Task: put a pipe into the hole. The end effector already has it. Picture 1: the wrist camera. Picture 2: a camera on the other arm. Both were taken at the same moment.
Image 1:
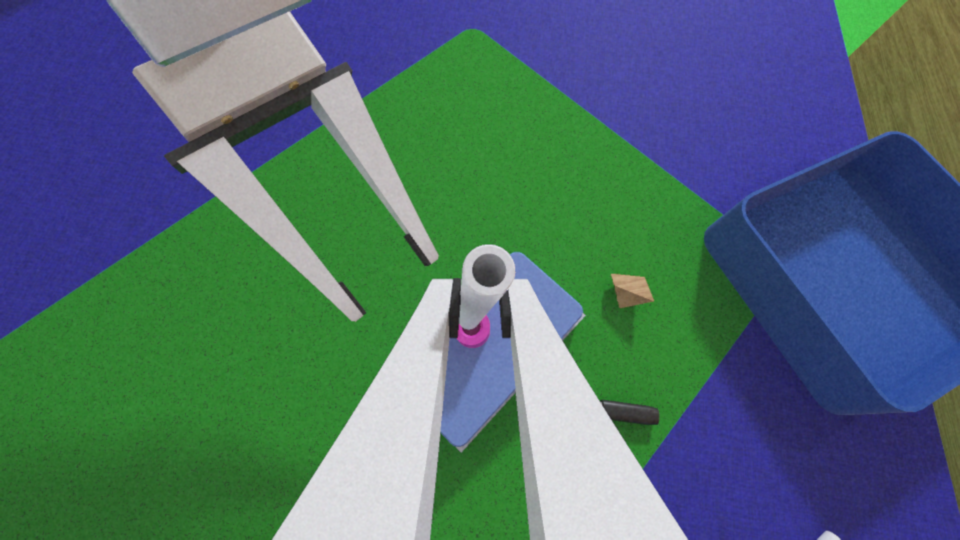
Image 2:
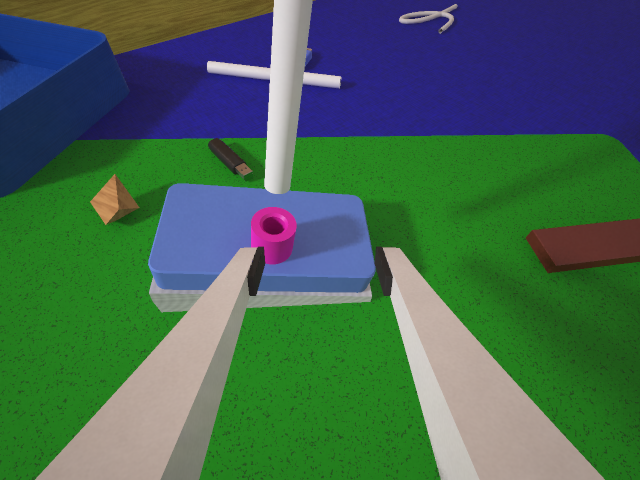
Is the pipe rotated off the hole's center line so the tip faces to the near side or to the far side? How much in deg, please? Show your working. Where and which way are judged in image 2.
If it were straight, the pipe would be seen about 46° from end-on
It's seen about 53° from end-on
Its tail end leans 53 - 46 = 7° to the far side, so its tip points to the near side
Answer: Near side, 7 degrees

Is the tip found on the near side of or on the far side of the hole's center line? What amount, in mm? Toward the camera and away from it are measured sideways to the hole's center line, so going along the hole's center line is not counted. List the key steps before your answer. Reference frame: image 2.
Tip at (277,186), hole at (274,223)
Gap along the axis ≈ 26.2 mm
Pushed straight in, it lands at (273,223)
Its miss has a component of 0.2 px to the far side
Scale that way ≈ 1.54 px/mm
Offset = 0.2 / 1.54 = 0.1 mm
Answer: Far side, 0.1 mm

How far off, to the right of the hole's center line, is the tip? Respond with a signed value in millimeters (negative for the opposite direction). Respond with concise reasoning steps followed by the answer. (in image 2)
Tip at (277,186), hole at (274,223)
Gap along the axis ≈ 26.2 mm
Pushed straight in, it lands at (273,223)
Its miss has a component of 0.2 px left
Scale that way ≈ 2.01 px/mm
Offset = 0.2 / 2.01 = 0.1 mm
Answer: -0.1
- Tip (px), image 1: (468,318)
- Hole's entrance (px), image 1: (471,325)
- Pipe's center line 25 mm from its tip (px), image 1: (470,314)
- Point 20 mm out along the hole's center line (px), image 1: (469,320)
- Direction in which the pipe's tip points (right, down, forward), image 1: [-0.06, 0.19, 0.98]
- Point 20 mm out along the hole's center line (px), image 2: (276,196)
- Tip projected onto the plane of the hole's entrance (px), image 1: (471,325)
